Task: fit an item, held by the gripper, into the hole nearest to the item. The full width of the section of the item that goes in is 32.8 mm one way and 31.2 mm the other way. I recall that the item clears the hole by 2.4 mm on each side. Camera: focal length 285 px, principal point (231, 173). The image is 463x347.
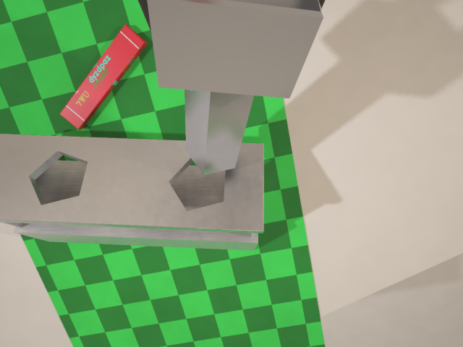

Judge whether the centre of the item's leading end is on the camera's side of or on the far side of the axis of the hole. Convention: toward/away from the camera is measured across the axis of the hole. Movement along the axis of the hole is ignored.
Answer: Far side

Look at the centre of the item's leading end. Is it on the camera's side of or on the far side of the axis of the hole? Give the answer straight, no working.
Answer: Far side

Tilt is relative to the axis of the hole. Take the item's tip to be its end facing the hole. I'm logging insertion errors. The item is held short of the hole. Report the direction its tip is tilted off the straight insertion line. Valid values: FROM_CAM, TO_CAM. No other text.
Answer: TO_CAM

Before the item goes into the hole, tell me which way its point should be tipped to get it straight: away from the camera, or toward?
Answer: Away

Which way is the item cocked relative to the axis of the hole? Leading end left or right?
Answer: Left

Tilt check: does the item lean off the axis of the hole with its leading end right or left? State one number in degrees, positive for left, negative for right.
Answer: 9

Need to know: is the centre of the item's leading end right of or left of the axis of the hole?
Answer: Right

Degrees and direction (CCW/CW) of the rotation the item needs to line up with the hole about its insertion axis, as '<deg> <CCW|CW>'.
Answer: 2 CW

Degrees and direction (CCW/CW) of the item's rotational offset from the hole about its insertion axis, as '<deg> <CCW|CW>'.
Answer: 2 CCW

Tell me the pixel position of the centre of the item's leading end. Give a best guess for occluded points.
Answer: (213, 153)

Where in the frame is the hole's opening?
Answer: (199, 182)

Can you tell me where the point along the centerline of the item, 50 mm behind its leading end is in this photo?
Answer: (220, 97)

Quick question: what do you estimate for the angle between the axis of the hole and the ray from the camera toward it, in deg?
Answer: 21°

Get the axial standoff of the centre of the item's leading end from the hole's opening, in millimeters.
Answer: 9.4 mm

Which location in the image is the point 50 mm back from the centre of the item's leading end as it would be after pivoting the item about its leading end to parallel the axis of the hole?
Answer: (206, 107)

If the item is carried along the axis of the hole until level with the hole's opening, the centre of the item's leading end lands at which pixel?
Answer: (214, 159)
